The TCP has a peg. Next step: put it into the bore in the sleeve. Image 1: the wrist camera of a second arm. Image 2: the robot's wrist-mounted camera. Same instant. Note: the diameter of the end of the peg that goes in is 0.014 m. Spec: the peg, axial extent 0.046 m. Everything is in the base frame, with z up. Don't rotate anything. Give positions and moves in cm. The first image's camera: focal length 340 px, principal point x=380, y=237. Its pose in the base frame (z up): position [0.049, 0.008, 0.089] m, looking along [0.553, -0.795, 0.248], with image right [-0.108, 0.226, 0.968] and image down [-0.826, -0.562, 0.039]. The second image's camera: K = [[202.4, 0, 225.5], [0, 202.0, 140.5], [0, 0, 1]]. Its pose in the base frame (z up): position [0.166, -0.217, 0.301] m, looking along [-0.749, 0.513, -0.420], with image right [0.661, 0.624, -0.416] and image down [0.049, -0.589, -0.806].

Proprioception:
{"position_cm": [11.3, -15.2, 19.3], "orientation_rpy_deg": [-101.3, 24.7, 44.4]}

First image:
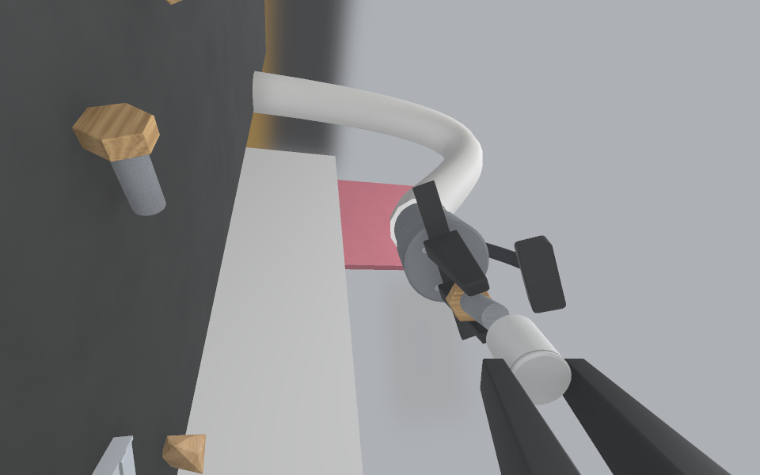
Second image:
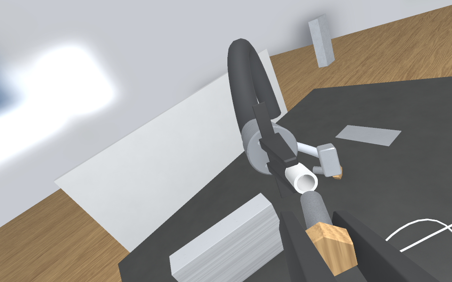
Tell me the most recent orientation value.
[-101.3, 24.7, 44.4]

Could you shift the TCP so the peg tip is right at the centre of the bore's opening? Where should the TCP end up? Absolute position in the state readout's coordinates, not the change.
[9.6, -12.9, 18.1]

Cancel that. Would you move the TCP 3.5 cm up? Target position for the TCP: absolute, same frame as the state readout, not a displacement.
[11.3, -15.2, 22.8]
